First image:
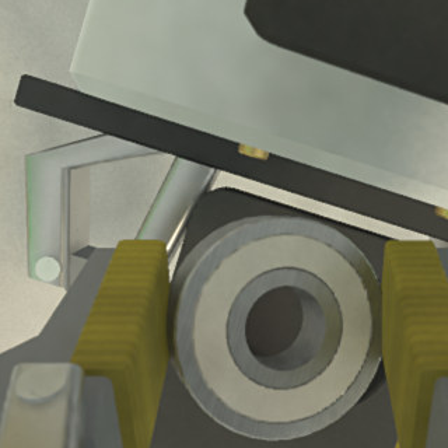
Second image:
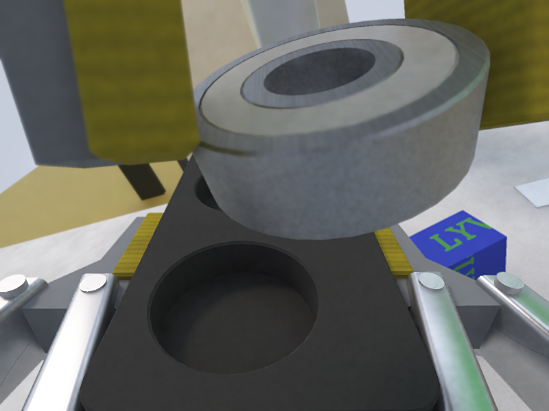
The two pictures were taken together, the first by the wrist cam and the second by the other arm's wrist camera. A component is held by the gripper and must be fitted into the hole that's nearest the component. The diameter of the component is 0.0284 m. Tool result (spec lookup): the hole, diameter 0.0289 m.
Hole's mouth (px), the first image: (321,333)
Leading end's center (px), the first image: (266,318)
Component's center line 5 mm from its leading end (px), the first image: (277,323)
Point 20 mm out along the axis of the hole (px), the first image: (332,364)
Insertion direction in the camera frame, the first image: [-0.02, -0.06, 1.00]
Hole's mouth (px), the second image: (236,293)
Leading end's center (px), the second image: (329,145)
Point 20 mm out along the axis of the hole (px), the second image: (228,195)
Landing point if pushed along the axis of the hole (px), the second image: (312,321)
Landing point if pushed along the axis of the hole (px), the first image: (265,281)

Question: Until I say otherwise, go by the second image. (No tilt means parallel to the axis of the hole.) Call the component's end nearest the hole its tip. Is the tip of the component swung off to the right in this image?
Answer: Yes.

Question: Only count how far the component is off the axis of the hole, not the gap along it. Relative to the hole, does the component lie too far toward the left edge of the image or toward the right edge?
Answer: It lies too far toward the right edge.

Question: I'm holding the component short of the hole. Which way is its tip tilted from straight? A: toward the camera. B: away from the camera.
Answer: B

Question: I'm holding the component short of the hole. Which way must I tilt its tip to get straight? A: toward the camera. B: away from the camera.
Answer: A

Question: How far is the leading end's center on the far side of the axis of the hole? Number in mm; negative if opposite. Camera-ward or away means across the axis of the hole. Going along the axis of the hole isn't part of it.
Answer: -5.9

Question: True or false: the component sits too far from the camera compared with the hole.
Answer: False

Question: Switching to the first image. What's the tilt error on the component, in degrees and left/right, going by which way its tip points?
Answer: 16° left

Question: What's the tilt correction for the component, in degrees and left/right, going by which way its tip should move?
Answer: 16° right

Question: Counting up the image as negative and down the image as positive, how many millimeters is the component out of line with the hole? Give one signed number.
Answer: -9.6 mm

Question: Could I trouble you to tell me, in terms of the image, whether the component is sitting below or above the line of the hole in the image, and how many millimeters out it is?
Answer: Above, 9.6 mm
